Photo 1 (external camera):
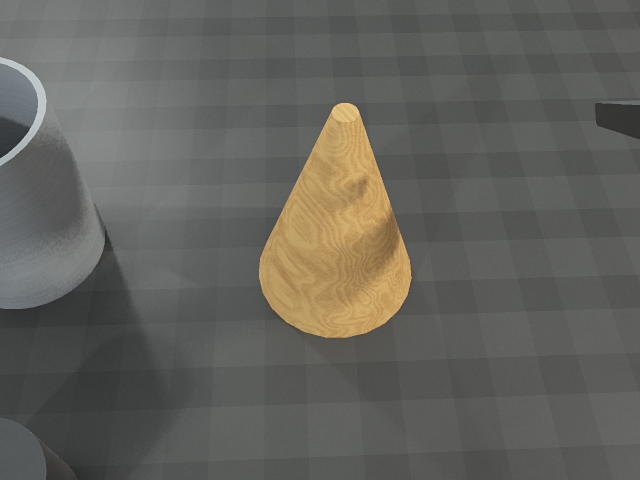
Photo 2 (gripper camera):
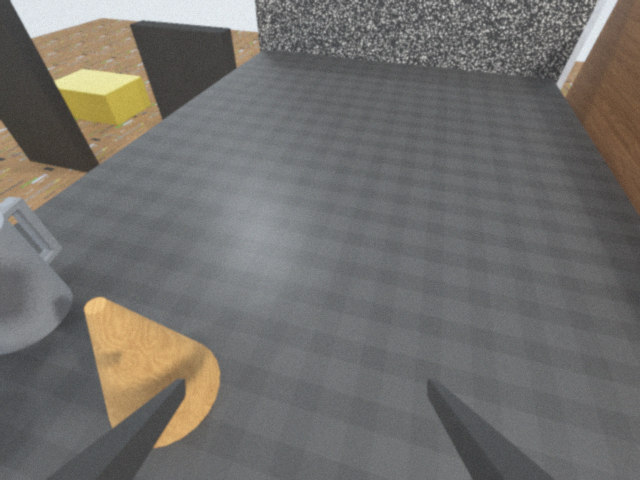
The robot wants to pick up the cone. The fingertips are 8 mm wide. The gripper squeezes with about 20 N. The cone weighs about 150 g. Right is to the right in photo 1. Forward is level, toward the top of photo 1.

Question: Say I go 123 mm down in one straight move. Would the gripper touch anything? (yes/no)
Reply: no
